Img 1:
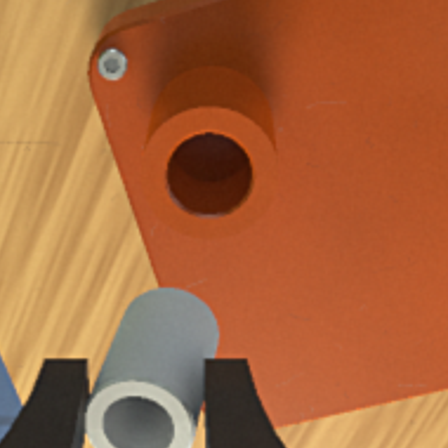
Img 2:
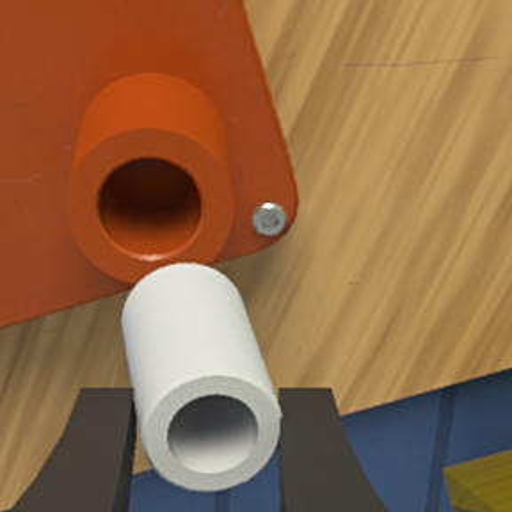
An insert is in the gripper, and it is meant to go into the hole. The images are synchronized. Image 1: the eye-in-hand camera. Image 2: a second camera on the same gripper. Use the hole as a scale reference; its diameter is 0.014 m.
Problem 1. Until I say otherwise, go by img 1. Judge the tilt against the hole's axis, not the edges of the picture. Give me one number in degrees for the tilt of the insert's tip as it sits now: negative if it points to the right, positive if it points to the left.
-6°
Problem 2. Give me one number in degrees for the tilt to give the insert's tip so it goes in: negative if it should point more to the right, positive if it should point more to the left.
+6°
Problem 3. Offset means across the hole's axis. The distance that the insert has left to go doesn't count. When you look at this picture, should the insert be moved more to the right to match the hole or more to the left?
right
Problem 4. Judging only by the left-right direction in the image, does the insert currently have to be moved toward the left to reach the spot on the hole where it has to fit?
No
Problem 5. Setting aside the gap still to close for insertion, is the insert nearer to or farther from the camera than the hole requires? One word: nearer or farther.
farther
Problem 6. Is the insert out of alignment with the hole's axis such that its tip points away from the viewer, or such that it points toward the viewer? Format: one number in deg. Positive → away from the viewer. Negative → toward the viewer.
0
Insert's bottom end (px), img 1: (169,332)
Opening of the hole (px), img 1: (209,175)
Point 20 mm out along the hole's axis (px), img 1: (207,223)
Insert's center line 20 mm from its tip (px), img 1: (142,414)
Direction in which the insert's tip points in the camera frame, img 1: [0.15, -0.52, 0.84]
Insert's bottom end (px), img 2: (183,320)
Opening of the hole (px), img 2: (150,209)
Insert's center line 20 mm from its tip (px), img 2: (209,419)
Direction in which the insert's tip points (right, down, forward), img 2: [-0.15, -0.52, 0.84]
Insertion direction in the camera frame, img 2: [-0.04, -0.52, 0.85]
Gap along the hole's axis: 43 mm
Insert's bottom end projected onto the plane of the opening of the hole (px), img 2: (181,170)
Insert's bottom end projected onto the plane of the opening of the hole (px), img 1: (182,206)
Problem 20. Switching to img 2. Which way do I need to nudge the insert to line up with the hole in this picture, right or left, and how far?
Left, 4 mm
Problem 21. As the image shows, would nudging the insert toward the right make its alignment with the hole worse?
Yes
